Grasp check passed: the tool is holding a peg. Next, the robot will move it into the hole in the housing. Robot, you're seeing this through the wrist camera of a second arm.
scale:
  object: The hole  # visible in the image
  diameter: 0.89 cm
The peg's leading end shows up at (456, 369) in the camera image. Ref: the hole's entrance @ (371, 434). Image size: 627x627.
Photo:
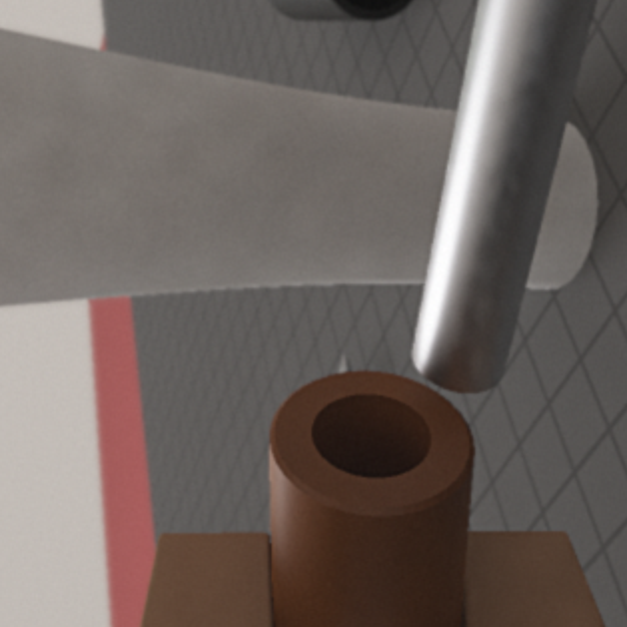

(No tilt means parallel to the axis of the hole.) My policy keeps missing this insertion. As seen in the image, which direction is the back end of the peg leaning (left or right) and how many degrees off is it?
Right, 5.7 degrees
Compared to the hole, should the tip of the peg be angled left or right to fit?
Right.
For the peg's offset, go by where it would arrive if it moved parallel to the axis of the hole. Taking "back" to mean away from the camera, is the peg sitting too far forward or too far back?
too far back
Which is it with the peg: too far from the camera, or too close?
Too far from the camera, 7 mm.
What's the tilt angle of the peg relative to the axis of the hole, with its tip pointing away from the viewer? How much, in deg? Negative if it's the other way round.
4.4
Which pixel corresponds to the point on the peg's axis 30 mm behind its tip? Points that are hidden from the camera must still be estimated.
(528, 39)
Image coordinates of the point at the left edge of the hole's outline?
(311, 427)
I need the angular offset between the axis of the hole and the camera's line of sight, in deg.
47.0 degrees
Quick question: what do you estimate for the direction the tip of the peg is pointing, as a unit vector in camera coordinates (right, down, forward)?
[-0.03, 0.84, 0.55]
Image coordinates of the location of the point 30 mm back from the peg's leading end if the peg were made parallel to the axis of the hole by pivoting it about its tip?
(481, 19)
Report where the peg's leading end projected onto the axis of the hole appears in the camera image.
(371, 421)
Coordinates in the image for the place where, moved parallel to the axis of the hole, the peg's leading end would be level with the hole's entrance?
(455, 381)
